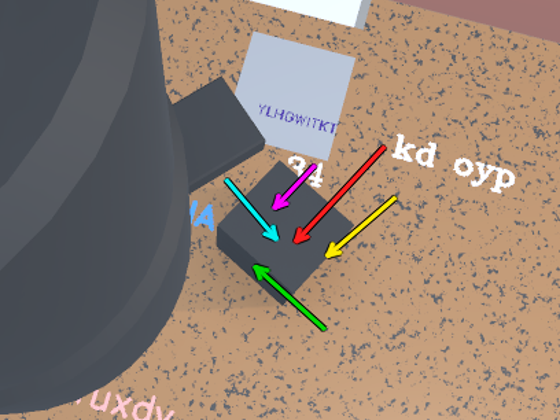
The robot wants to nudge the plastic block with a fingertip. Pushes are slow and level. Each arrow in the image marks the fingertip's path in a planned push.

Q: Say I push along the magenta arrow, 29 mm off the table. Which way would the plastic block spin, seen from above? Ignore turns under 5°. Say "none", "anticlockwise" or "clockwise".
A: anticlockwise
